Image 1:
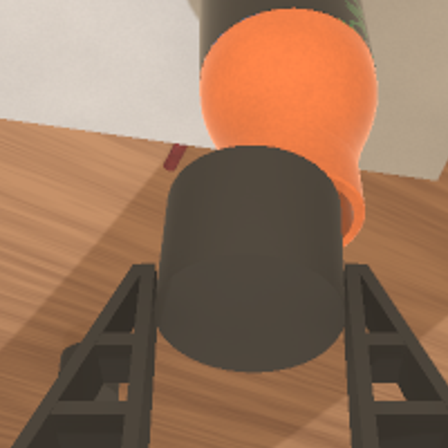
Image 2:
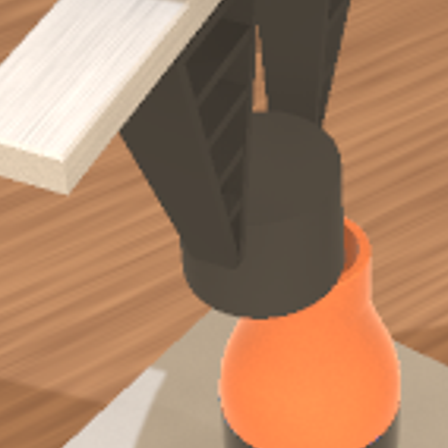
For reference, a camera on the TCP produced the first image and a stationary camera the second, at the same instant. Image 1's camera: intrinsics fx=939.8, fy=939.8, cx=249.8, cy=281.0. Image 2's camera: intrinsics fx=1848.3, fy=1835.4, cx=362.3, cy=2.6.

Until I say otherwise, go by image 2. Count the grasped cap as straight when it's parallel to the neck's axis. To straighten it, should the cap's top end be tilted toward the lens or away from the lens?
Away from the lens, 3 degrees.
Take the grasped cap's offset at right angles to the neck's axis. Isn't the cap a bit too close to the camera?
Yes
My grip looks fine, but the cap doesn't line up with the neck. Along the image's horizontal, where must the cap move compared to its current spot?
To the right of it.
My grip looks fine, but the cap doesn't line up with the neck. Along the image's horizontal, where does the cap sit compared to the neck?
To the left of it.
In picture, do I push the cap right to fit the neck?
Yes
